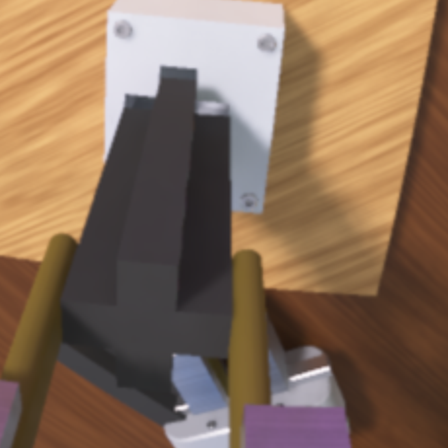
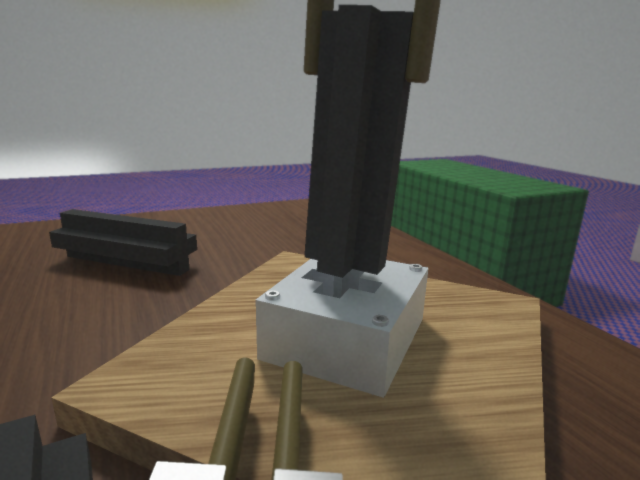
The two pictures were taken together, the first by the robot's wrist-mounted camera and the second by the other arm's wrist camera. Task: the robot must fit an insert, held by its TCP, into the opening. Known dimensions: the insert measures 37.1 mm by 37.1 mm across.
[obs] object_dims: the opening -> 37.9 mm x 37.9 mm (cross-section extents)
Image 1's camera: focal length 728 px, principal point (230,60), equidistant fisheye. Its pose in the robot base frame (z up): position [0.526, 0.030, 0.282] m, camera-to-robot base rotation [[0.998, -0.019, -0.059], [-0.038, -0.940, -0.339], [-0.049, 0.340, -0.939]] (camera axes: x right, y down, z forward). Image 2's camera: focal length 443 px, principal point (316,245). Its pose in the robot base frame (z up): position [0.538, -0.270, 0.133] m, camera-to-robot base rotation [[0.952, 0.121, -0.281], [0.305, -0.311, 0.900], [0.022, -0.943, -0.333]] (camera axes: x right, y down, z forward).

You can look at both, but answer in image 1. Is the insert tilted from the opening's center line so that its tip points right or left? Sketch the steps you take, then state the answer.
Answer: Tip at (175,128)
50 mm back along its center line: (164,201)
If it were straight, that would be at (155,202)
The difference has a component of 8.4 px right
At about 3.51 px/mm, that's 8.4 / 3.51 = 2.4 mm
Its tail end leans asin(2.4 / 50) = 3° that way, so its tip points left
Answer: left
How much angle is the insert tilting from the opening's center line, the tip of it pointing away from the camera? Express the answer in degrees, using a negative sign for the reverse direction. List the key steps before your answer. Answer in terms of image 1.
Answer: If it were straight, the insert would be seen about 26° from end-on
It's seen about 25° from end-on
Its tail end leans 26 - 25 = 1° closer to the camera, so its tip points farther from the camera
Answer: +1
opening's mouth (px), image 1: (175,116)
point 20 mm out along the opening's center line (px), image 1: (168,140)
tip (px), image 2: (344,261)
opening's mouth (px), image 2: (341,280)
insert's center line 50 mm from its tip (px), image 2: (355,157)
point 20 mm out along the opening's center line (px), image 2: (343,241)
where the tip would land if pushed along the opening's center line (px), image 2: (343,280)
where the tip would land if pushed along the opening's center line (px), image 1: (178,116)
